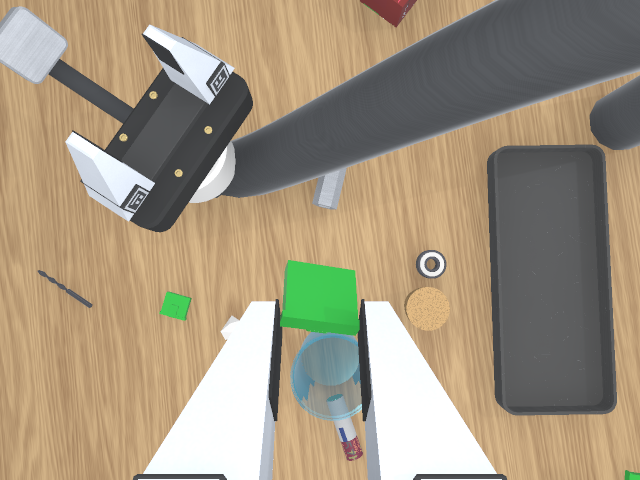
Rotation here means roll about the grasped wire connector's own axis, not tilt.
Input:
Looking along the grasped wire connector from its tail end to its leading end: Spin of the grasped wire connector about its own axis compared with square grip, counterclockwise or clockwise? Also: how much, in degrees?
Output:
Clockwise, 15 degrees
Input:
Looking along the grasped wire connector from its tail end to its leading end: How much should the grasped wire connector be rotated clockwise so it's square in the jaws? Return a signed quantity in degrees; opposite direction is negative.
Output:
-15
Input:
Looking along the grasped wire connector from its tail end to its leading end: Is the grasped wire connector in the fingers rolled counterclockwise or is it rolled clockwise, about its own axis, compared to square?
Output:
Clockwise
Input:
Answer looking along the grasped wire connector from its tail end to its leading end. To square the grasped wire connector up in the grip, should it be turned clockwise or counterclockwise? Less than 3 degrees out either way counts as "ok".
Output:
Counterclockwise
